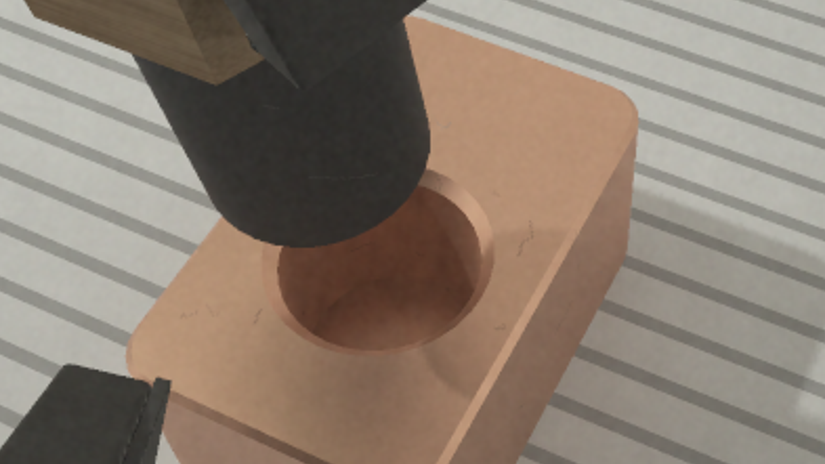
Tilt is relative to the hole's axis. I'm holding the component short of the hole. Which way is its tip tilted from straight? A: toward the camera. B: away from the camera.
B
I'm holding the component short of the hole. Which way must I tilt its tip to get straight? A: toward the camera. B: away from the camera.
A
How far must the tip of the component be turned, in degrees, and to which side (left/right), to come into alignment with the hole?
5 degrees, left
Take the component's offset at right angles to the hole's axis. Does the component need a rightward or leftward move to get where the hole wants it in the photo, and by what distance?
Rightward, 5.1 mm
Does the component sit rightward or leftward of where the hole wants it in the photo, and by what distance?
Leftward, 5.1 mm
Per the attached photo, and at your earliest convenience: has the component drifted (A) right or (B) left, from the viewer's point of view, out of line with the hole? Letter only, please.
B
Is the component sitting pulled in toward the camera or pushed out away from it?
Pulled in toward the camera, 0.6 mm.
